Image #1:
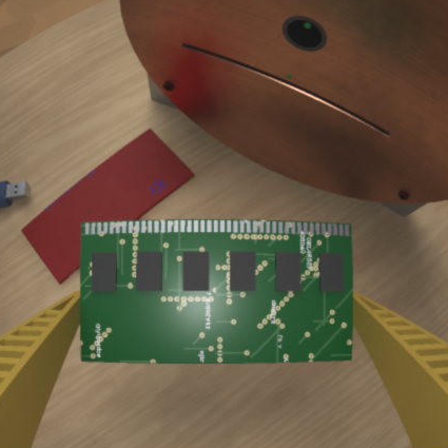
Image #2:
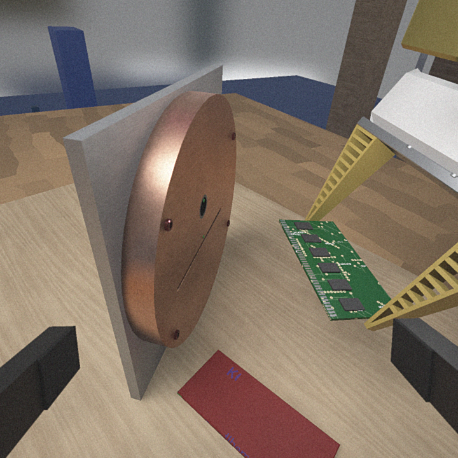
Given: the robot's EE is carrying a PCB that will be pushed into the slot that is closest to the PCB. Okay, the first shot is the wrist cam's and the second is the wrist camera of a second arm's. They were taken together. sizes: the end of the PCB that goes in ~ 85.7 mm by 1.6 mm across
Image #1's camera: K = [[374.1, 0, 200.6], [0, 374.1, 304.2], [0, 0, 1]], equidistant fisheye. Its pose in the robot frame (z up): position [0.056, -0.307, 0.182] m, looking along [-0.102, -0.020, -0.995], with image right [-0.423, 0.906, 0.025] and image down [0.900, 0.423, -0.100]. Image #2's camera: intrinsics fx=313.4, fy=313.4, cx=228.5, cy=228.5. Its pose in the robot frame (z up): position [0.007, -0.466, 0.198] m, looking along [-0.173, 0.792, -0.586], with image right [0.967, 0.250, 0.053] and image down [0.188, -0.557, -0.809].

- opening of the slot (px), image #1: (286,83)
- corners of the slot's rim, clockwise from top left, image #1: (184,43), (387,131), (385,134), (185,47)
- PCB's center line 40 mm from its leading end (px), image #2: (357,261)
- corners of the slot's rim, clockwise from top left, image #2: (220,207), (220,210), (178,288), (178,286)
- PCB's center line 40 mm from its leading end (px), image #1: (218,350)
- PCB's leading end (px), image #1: (218,219)
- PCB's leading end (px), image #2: (300,261)
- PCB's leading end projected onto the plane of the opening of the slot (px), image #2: (203,241)
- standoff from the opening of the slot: 62.0 mm
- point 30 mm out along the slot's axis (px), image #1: (257,140)
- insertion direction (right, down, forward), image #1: [0.42, -0.90, 0.10]

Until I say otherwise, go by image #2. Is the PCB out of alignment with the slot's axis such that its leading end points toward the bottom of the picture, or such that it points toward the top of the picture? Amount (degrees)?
down, 10.6°

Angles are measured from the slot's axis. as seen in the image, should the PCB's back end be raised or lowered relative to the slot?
it should be lowered.
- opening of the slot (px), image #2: (203,241)
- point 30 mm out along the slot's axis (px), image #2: (248,251)
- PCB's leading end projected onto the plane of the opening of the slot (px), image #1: (286,82)

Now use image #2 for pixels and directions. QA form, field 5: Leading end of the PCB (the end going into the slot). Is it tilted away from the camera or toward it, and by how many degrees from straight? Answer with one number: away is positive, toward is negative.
-23.8°

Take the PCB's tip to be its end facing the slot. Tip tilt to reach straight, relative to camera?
23.8° away from the camera.

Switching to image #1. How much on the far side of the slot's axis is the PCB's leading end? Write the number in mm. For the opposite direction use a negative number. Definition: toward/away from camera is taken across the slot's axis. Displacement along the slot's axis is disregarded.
-0.2

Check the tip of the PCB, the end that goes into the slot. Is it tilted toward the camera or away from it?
Toward the camera

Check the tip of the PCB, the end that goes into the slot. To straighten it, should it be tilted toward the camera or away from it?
Away from it
